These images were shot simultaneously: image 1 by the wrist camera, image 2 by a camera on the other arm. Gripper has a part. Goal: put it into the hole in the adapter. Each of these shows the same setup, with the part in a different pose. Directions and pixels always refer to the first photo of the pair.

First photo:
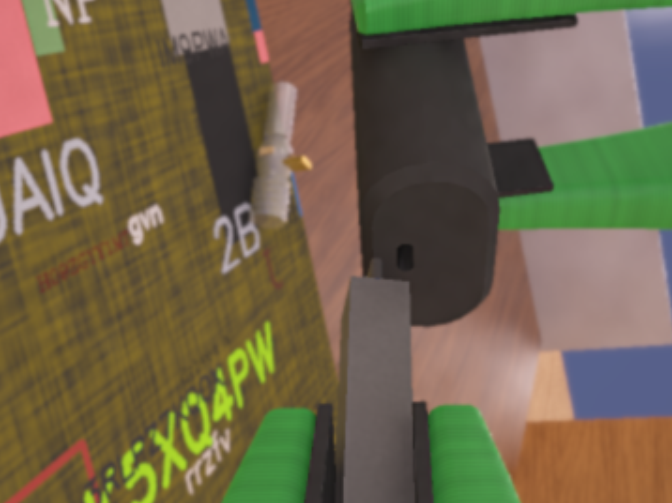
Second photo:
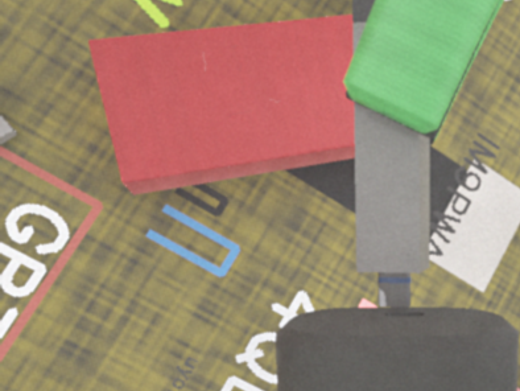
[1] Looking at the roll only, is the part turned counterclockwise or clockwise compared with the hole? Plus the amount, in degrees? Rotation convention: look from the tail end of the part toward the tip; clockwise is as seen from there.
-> clockwise, 11°
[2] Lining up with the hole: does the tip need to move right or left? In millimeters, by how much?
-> right, 3.8 mm
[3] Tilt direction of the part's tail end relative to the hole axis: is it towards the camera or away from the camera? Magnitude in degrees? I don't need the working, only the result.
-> 0°
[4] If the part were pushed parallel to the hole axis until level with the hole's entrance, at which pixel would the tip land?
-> x=374, y=267
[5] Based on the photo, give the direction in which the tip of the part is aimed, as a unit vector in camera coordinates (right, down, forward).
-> [-0.02, -0.67, 0.74]

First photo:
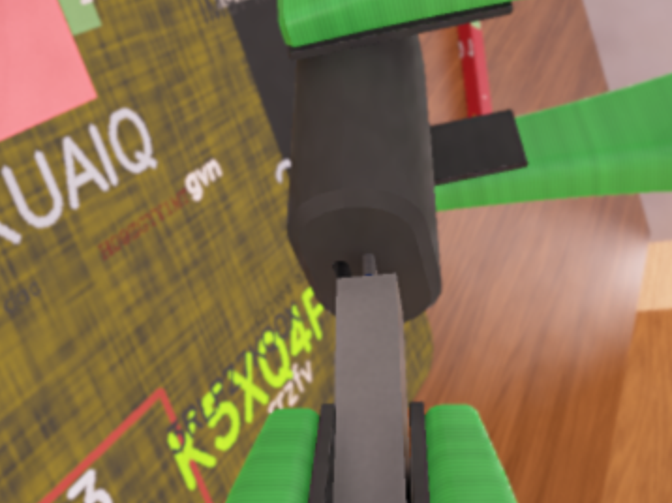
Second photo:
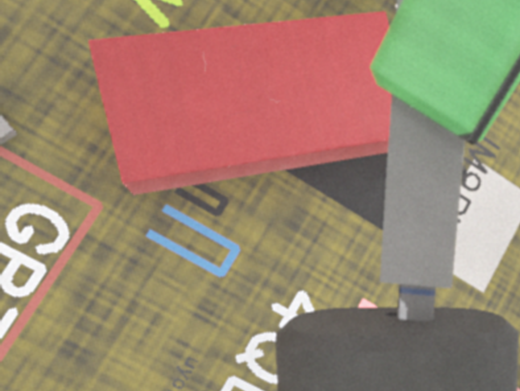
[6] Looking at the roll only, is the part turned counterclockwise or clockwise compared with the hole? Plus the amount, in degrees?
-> clockwise, 4°
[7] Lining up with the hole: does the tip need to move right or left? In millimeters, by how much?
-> left, 3.3 mm
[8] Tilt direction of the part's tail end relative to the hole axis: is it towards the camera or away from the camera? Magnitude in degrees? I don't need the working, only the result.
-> towards, 4°
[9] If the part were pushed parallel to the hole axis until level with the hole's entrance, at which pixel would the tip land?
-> x=370, y=262
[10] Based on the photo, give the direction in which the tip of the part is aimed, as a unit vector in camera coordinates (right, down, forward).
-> [-0.04, -0.70, 0.72]

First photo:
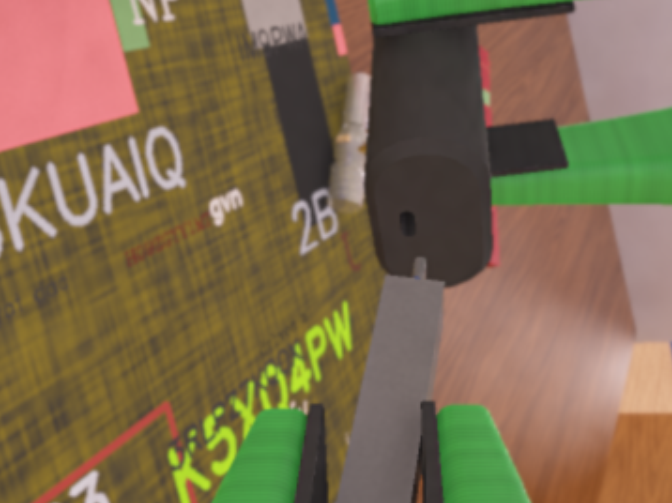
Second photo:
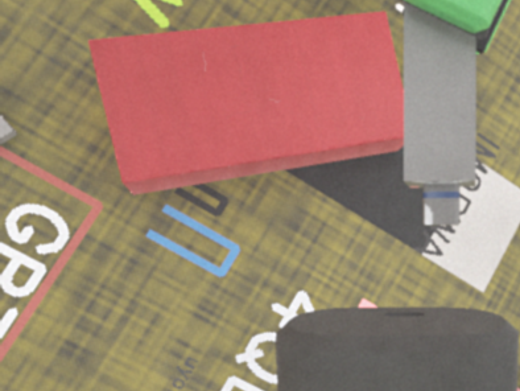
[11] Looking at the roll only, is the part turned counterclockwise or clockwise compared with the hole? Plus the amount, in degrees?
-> clockwise, 5°
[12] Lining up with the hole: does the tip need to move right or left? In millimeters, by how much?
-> left, 1.6 mm
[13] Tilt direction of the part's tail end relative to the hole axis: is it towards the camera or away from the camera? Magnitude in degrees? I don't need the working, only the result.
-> away, 1°
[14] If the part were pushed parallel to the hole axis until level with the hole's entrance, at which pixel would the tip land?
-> x=420, y=199
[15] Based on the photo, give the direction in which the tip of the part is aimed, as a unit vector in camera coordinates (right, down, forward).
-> [0.16, -0.68, 0.72]

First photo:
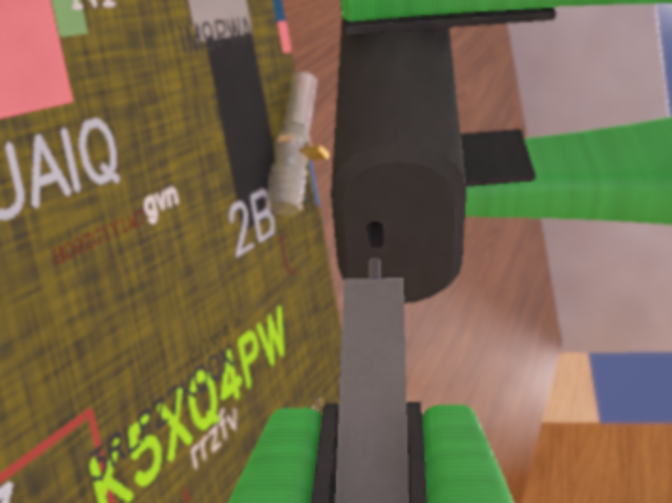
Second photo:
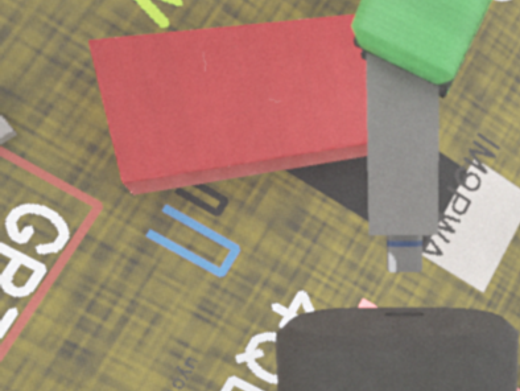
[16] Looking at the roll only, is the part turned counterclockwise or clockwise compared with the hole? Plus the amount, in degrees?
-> 0°
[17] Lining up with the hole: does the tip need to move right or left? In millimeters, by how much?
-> 0.0 mm
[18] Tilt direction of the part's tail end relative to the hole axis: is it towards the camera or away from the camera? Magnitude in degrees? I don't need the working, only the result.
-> 0°
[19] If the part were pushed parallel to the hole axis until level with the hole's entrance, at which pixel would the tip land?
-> x=375, y=234
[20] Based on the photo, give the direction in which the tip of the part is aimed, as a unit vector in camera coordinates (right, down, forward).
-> [-0.02, -0.67, 0.74]

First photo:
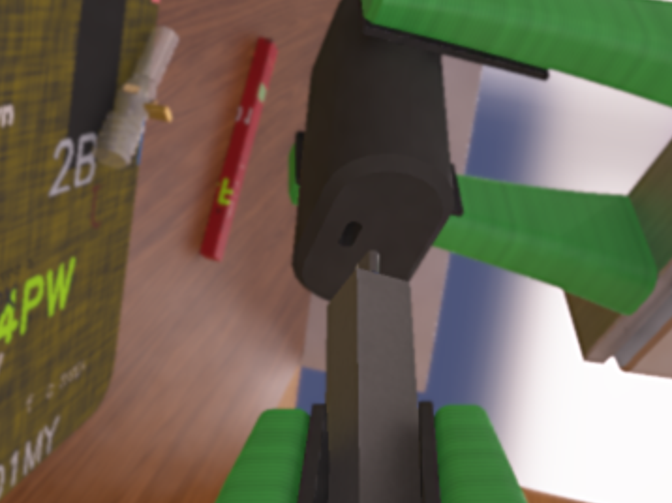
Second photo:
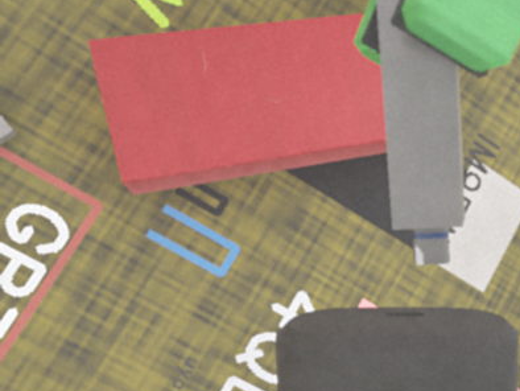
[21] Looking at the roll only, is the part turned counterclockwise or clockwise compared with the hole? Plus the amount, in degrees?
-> clockwise, 6°
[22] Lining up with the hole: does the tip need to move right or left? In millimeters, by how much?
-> left, 2.2 mm
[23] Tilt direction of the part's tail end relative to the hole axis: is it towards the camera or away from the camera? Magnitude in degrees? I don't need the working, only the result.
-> away, 4°
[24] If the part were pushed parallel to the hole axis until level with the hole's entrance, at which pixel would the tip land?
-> x=367, y=219
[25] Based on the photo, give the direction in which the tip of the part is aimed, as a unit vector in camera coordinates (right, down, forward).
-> [-0.04, -0.72, 0.69]
